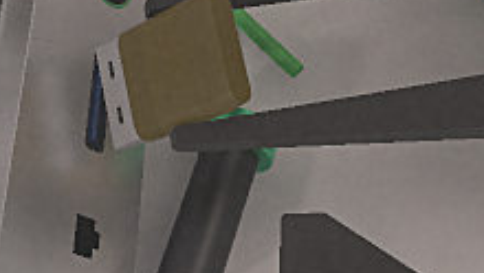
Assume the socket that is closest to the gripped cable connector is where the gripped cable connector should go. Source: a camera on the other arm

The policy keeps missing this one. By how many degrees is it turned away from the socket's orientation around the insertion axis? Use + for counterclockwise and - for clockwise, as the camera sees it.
20°

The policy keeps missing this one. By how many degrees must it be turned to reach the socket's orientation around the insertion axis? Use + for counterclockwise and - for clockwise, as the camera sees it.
-20°

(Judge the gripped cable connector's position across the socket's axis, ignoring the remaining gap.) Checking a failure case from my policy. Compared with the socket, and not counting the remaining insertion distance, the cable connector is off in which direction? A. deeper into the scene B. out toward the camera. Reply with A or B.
B
